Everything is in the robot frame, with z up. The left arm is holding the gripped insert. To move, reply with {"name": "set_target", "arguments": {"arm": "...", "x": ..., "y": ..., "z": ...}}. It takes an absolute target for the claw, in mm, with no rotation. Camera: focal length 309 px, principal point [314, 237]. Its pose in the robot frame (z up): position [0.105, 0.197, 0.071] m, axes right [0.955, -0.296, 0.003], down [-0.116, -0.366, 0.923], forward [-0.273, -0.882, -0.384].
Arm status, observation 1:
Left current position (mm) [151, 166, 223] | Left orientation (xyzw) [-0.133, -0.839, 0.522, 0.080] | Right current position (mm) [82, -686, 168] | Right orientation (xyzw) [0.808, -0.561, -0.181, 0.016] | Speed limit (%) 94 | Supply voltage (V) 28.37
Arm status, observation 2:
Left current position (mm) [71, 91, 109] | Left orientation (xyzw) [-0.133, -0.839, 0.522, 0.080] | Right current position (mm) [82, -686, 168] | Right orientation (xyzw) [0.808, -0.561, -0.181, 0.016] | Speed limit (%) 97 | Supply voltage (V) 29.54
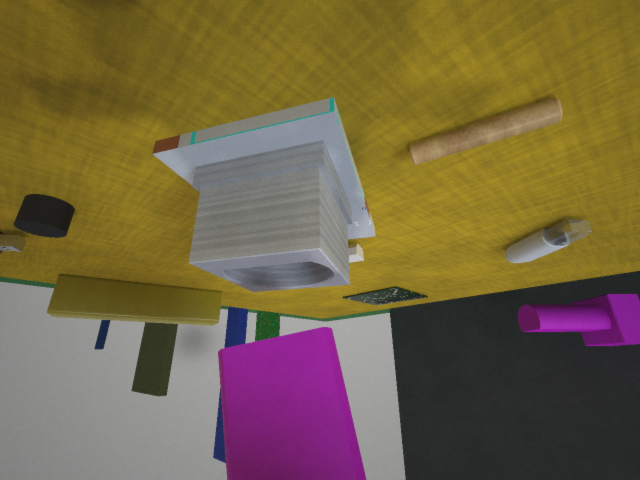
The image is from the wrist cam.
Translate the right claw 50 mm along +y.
{"name": "set_target", "arguments": {"arm": "right", "x": 82, "y": -636, "z": 168}}
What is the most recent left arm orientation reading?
[-0.133, -0.839, 0.522, 0.080]
